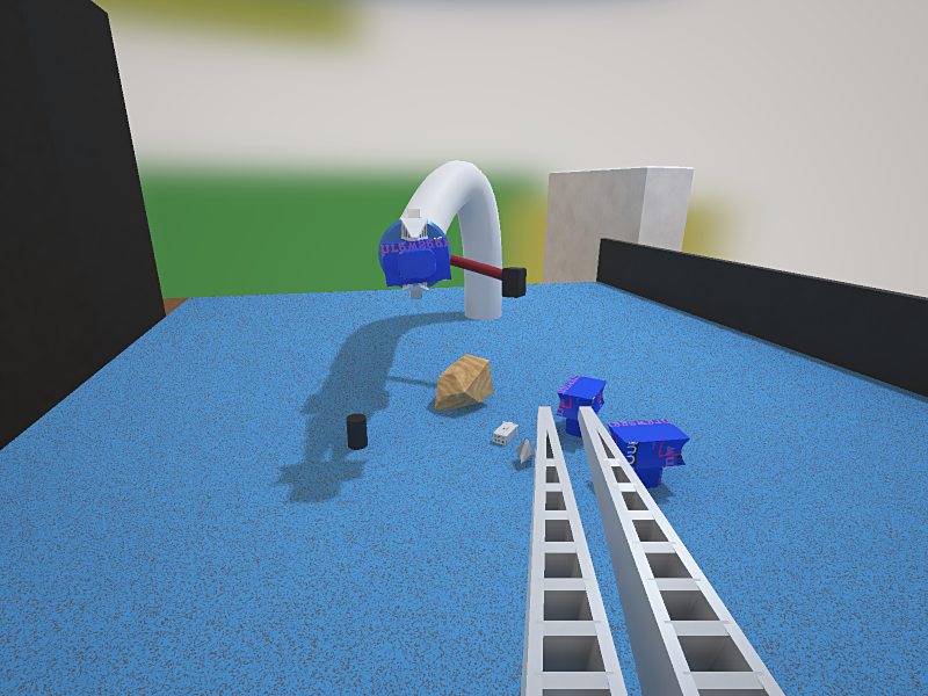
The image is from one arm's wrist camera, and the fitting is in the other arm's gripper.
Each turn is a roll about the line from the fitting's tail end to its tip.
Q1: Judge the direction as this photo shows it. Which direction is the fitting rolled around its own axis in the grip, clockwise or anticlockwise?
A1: Anticlockwise
